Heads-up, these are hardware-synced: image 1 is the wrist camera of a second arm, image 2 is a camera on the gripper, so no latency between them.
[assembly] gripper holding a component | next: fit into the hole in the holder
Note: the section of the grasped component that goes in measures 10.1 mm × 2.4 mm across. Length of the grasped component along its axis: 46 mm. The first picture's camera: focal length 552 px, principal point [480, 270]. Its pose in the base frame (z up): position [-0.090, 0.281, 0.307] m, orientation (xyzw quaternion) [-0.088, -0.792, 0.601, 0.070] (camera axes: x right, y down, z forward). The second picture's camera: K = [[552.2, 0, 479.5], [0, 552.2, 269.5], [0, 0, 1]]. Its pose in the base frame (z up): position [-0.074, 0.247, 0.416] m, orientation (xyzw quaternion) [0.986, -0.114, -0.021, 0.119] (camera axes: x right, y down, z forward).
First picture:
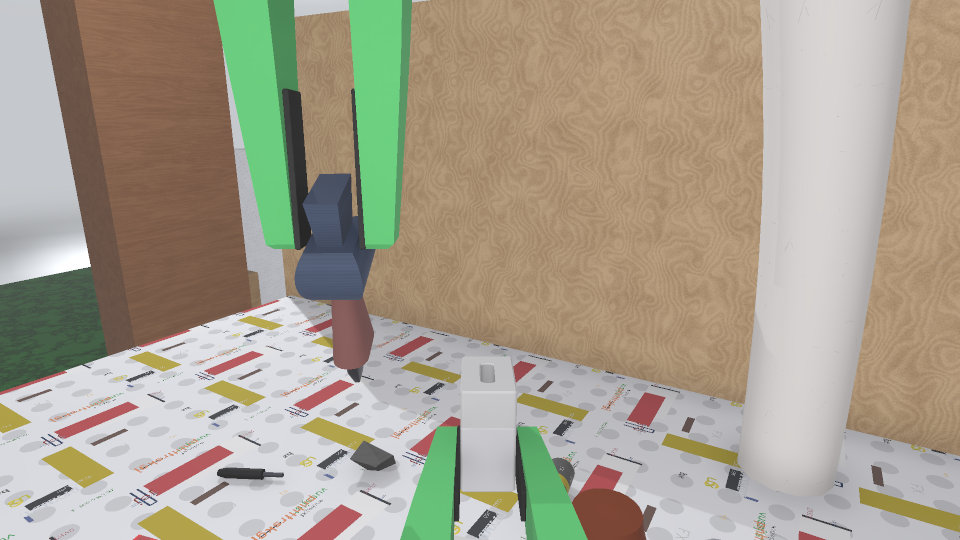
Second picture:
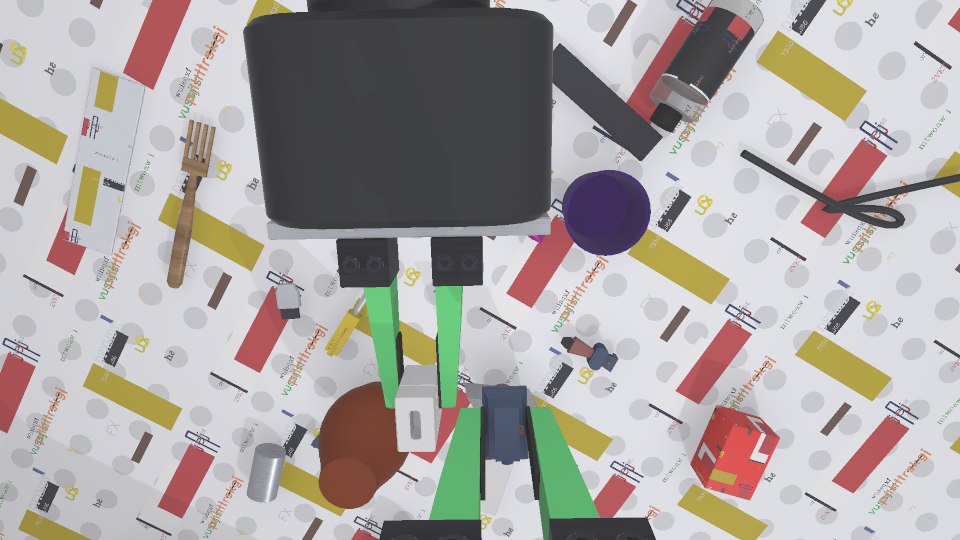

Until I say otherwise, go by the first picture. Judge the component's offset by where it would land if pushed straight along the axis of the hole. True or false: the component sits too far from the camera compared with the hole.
False

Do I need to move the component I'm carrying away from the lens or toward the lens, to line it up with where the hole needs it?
I need to move it away from the lens.

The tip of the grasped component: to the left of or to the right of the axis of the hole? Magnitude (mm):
Left, 30.6 mm

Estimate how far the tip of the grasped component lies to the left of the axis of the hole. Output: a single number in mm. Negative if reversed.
+30.6

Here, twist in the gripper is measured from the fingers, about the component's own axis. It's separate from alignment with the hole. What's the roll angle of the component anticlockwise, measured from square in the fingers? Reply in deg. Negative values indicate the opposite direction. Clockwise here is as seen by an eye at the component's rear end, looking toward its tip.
0

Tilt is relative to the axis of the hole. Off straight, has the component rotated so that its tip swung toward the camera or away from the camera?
Away from the camera

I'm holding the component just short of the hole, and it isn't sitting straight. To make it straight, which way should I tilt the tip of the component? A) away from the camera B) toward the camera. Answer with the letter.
B

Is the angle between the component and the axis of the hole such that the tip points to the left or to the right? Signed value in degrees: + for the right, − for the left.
+2

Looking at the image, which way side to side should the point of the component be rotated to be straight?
Left

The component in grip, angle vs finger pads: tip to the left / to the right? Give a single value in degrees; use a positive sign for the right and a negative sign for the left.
0

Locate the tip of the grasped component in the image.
[359, 374]

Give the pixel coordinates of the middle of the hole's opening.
[487, 372]

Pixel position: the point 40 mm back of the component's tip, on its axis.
[333, 219]

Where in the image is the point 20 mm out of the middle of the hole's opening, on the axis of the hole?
[488, 296]

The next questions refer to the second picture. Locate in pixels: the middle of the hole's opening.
[415, 425]

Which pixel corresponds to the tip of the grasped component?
[501, 402]

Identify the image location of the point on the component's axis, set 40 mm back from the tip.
[506, 429]

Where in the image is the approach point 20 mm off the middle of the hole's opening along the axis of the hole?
[406, 460]

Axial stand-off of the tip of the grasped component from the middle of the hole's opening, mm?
4.7 mm

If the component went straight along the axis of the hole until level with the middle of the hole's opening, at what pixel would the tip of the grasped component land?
[501, 395]

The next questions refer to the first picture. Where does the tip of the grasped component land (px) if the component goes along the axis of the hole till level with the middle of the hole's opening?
[360, 393]
